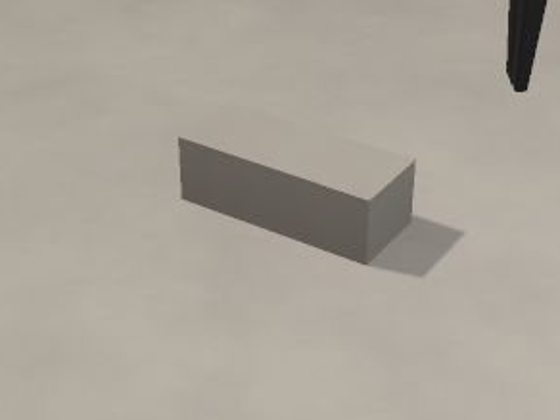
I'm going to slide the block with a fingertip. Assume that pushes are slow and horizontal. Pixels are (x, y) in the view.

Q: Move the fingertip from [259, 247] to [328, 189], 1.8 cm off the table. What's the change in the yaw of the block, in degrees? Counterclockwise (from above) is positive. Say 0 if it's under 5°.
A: 23
